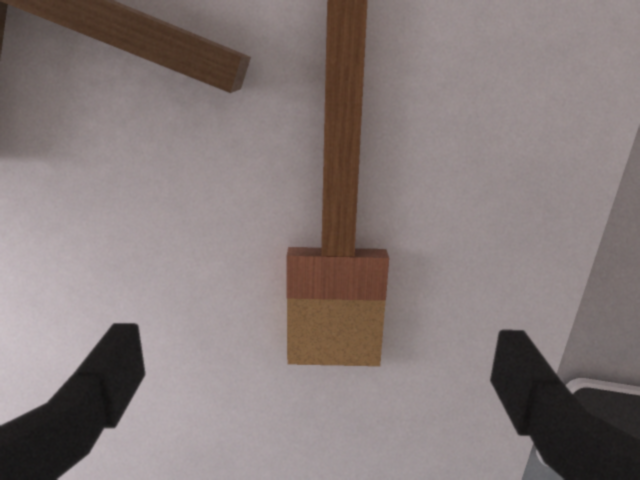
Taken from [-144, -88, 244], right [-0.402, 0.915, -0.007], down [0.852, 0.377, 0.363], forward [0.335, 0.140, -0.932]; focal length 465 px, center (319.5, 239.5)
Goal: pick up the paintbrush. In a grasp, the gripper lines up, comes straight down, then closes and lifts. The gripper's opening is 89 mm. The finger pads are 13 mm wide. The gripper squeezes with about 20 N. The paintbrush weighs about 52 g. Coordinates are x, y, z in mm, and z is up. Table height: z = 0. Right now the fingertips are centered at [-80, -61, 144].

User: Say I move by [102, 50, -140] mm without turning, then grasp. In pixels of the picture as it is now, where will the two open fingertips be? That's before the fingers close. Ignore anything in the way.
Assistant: [257, 372] and [400, 375]

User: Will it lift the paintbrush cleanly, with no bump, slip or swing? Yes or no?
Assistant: No

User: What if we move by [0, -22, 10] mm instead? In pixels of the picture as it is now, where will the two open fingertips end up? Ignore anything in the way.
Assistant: [30, 342] and [424, 349]

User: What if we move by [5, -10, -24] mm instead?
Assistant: [134, 306] and [428, 311]
